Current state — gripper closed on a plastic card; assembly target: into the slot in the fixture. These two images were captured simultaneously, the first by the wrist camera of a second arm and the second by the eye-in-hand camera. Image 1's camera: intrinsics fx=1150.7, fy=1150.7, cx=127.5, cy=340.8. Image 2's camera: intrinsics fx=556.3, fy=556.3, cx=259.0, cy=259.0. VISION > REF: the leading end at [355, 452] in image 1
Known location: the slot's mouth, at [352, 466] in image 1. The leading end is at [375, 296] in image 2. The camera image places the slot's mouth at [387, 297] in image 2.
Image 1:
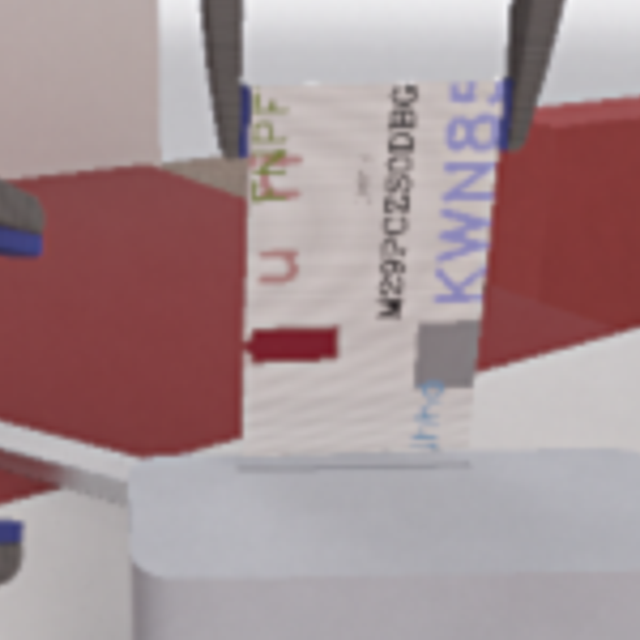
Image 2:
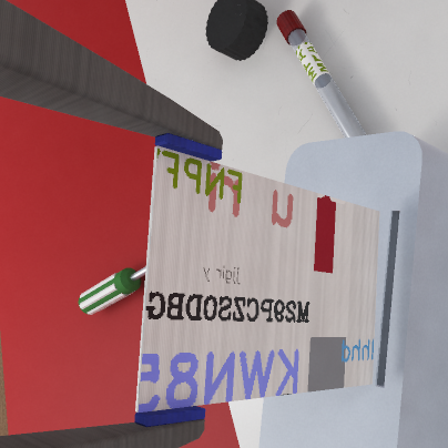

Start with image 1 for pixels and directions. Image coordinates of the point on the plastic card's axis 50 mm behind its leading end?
[368, 247]
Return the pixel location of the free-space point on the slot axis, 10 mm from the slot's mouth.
[355, 428]
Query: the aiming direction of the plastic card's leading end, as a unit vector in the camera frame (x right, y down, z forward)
[0.01, 0.94, 0.34]
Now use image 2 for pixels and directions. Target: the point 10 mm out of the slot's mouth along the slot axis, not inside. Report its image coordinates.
[370, 296]
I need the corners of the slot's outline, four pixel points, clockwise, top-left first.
[391, 210], [399, 210], [383, 386], [376, 385]
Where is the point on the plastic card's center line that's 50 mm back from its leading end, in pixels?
[266, 287]
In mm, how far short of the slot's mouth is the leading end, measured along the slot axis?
4.6 mm
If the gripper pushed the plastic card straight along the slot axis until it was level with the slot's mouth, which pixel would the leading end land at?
[383, 297]
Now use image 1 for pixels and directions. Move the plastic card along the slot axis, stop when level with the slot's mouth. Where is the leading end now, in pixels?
[354, 469]
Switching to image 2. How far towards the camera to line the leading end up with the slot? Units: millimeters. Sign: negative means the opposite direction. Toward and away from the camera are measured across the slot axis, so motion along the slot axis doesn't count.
1.7
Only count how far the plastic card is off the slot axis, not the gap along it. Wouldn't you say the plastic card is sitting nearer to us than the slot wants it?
No
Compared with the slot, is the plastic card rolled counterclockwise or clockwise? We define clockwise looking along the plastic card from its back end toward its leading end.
Counterclockwise
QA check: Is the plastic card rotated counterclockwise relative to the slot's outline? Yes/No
Yes
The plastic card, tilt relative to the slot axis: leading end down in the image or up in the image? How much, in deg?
0°
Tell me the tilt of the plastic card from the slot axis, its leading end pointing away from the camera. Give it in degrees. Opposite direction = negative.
0
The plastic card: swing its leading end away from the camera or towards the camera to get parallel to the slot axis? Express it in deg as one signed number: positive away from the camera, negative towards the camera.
0
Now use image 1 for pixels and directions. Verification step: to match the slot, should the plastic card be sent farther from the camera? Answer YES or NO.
YES
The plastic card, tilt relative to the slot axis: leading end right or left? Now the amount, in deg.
0°
